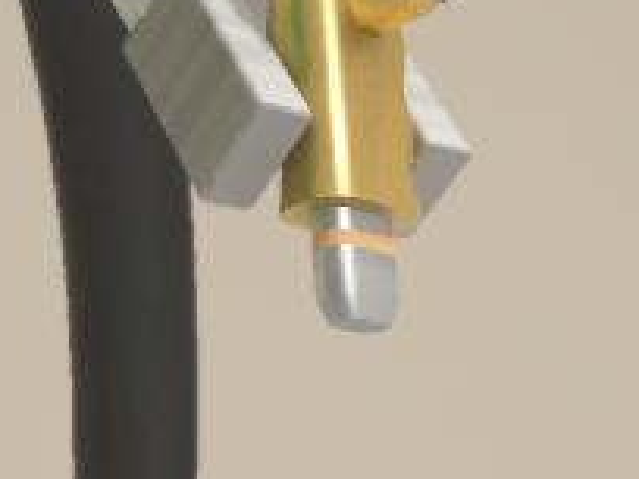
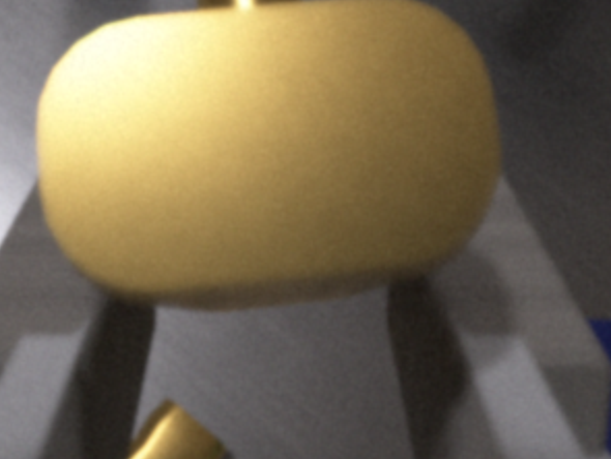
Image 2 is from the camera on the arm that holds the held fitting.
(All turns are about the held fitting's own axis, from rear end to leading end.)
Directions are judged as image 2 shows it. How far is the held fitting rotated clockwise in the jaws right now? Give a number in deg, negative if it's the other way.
-6
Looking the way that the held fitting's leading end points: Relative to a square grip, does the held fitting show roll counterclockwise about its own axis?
yes
